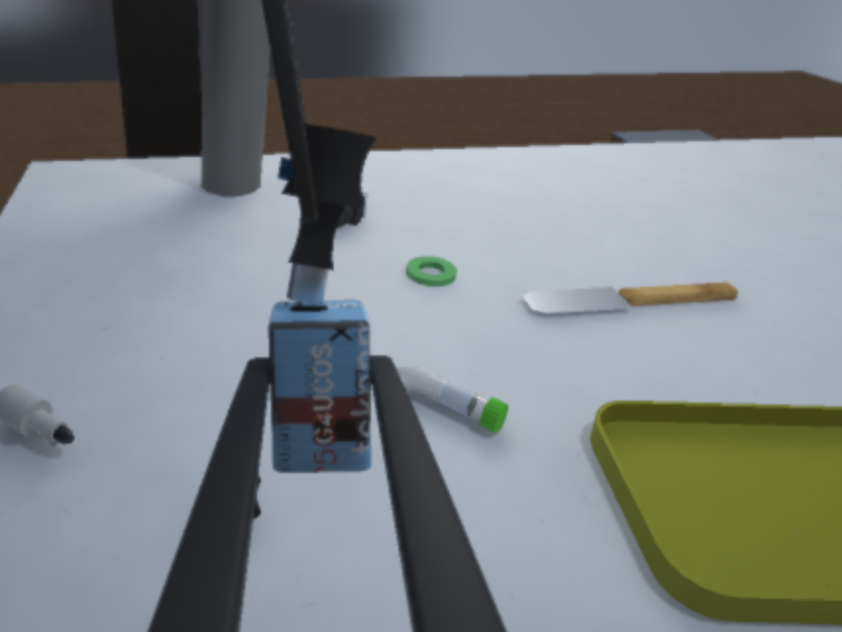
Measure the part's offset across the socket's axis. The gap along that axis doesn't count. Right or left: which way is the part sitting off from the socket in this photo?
left

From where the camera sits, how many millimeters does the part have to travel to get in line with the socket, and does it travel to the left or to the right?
1.1 mm, to the right

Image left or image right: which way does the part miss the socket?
Image left

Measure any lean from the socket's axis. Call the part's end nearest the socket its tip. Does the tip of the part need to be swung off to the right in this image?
Yes.
